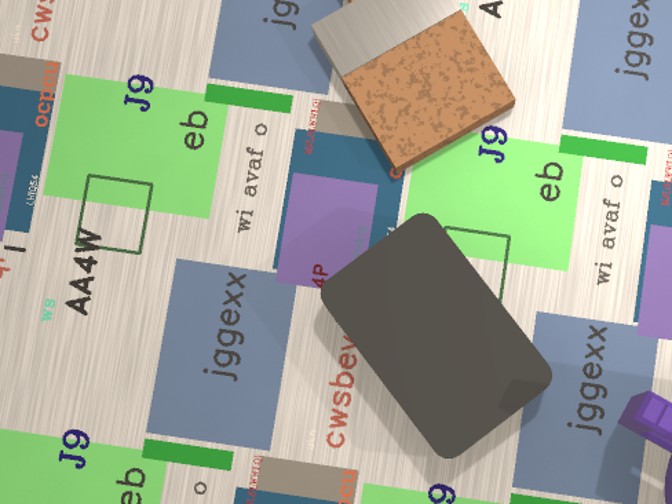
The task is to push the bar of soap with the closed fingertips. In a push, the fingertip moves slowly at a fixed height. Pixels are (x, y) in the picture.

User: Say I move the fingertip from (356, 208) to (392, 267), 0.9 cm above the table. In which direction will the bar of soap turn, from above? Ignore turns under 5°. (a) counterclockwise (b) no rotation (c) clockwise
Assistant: b
